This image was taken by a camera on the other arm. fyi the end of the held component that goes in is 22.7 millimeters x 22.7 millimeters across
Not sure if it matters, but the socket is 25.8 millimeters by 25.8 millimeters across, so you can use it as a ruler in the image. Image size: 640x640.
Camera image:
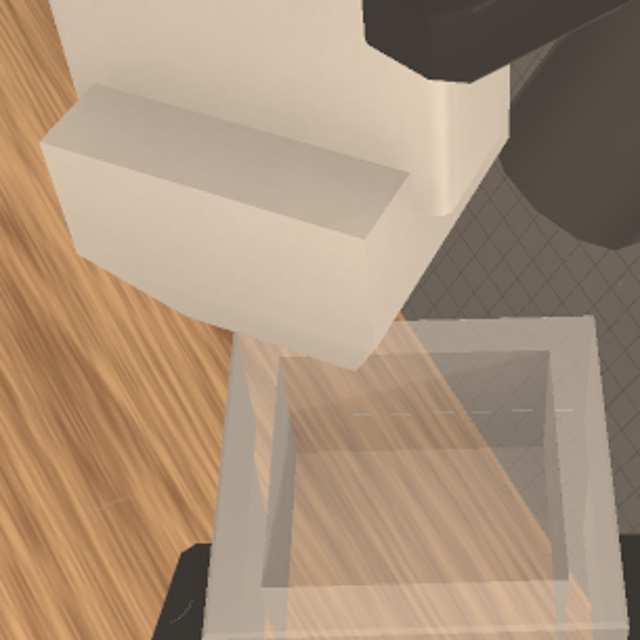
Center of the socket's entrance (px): (414, 461)
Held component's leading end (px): (312, 279)
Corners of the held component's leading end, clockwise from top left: (274, 196), (435, 244), (355, 371), (185, 315)
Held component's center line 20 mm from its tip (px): (280, 54)
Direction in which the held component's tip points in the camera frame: [0.01, 0.58, 0.81]
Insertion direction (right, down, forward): [0.01, 0.58, 0.81]
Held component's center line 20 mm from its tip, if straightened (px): (280, 54)
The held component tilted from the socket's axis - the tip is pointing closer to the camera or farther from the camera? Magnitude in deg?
0°
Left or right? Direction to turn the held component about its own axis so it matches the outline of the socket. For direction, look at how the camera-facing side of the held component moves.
Right
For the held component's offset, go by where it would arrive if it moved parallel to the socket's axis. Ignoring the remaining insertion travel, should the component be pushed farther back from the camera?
No.
